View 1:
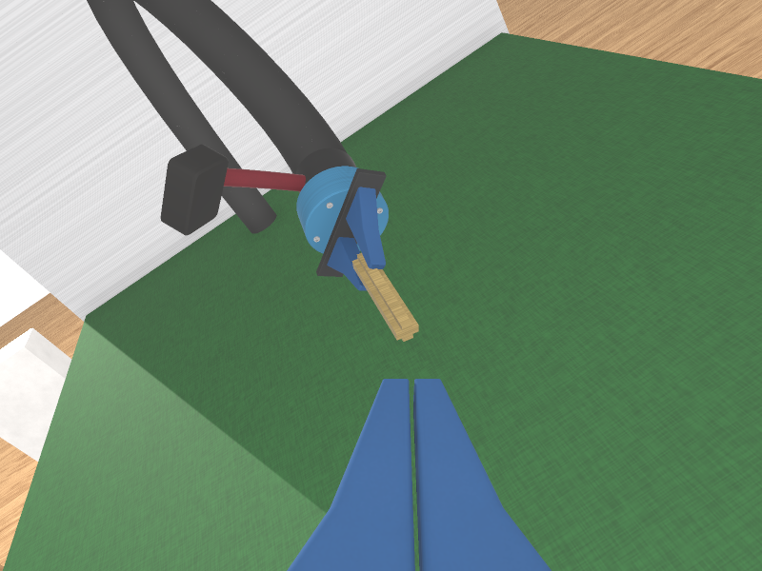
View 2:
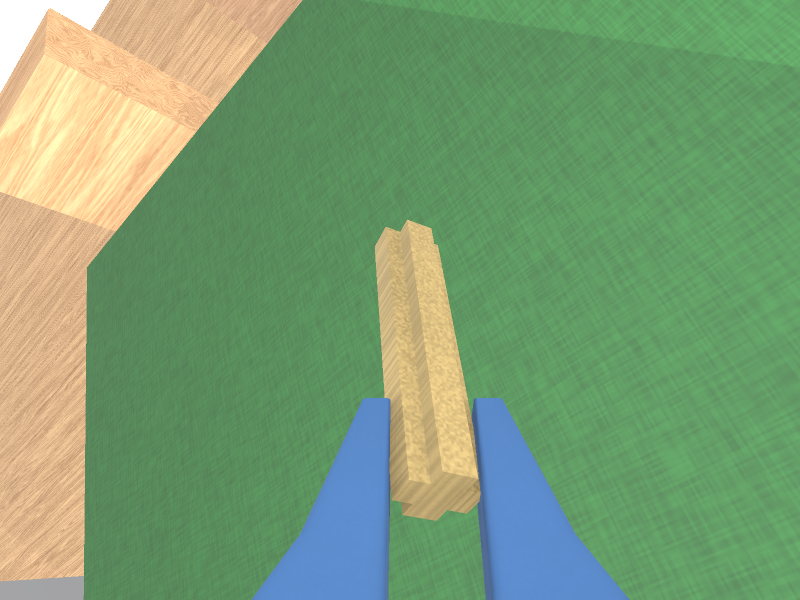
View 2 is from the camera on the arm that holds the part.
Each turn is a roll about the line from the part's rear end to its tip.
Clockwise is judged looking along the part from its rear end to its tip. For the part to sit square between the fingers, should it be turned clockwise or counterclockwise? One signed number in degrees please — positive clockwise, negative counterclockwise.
-26
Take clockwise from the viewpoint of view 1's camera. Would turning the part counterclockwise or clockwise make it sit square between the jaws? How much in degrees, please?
26 degrees clockwise
